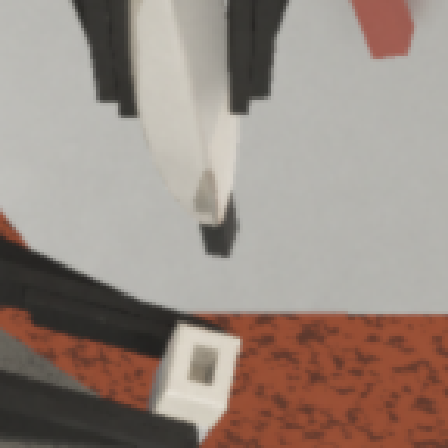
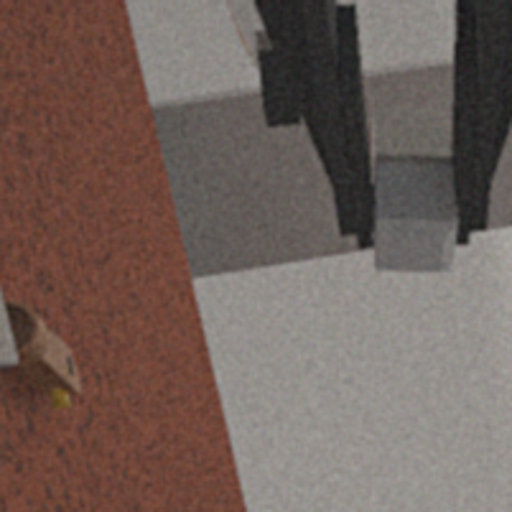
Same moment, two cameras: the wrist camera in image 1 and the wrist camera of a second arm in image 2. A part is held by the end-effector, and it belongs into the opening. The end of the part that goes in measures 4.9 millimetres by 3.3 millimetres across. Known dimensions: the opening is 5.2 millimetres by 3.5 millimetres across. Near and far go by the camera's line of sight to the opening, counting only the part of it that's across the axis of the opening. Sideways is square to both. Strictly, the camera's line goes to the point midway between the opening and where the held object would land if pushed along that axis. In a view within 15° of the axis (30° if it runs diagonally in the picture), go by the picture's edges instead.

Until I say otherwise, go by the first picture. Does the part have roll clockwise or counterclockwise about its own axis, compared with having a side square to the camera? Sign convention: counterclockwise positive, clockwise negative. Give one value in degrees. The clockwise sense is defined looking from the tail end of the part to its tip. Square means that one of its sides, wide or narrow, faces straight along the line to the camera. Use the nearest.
-26

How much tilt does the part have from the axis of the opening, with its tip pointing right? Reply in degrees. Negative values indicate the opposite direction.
21

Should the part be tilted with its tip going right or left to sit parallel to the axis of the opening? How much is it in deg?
21 deg left

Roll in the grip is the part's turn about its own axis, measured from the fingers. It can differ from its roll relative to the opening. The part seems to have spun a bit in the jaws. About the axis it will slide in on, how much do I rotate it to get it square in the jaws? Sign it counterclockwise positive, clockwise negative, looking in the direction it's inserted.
17°

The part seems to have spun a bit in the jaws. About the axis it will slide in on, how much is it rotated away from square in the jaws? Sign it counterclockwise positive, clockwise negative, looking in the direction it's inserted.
-17°

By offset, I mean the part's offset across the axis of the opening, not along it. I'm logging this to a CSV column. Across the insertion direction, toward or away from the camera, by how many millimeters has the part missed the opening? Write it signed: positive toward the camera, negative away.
-16.3

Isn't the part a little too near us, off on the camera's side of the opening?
No
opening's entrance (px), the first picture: (203, 364)
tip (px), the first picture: (223, 242)
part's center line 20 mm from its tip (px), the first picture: (202, 149)
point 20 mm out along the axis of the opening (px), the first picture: (234, 312)
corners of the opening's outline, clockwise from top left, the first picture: (194, 343), (219, 349), (212, 386), (186, 379)
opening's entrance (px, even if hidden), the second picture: (408, 132)
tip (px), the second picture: (283, 119)
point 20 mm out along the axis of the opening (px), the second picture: (402, 45)
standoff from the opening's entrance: 0.8 mm
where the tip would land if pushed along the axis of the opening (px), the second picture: (283, 123)
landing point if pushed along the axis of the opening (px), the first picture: (221, 244)
